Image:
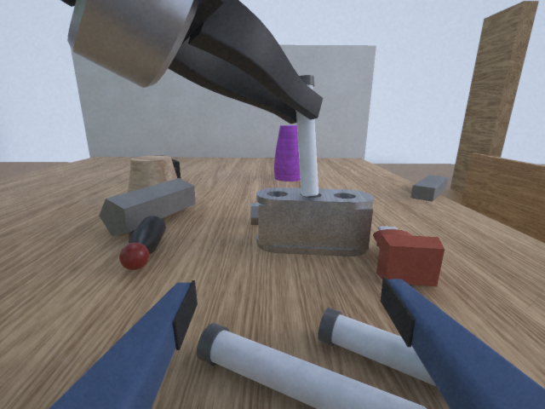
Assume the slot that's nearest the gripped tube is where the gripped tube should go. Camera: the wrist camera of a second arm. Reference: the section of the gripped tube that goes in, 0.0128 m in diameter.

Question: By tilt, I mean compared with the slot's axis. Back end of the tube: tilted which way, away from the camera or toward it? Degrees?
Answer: Away from the camera, 7°
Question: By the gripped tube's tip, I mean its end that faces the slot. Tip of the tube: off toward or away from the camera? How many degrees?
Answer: Toward, 7°
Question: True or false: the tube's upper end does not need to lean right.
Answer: false
